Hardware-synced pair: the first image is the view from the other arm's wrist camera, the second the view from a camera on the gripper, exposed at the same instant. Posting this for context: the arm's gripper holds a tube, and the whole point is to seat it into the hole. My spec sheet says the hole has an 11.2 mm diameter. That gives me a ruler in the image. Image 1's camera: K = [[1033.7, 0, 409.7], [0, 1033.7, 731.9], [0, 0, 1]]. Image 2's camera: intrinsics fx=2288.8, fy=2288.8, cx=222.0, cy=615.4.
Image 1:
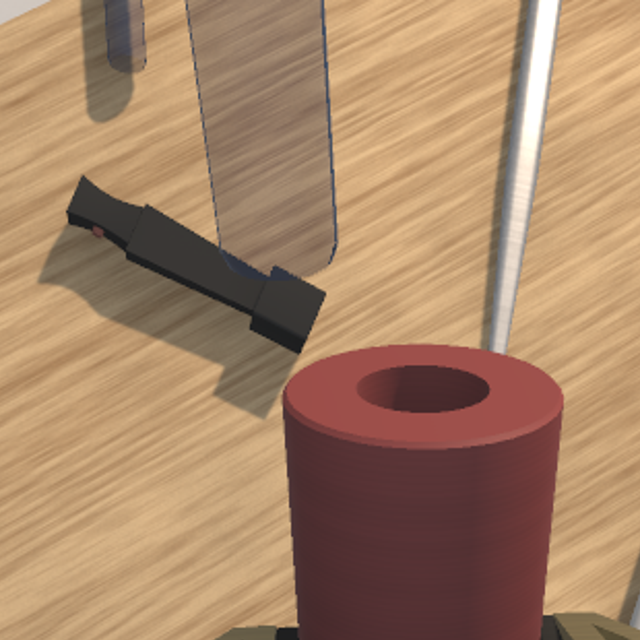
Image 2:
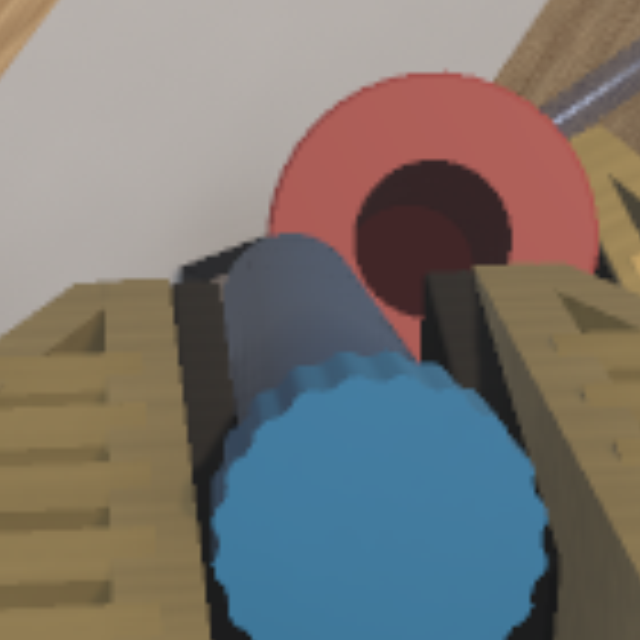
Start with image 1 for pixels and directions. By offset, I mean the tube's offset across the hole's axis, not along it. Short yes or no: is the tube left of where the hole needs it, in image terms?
Yes
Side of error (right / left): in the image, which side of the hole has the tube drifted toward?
Left
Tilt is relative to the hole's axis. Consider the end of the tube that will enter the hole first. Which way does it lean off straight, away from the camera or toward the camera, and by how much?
Away from the camera, 8.9°
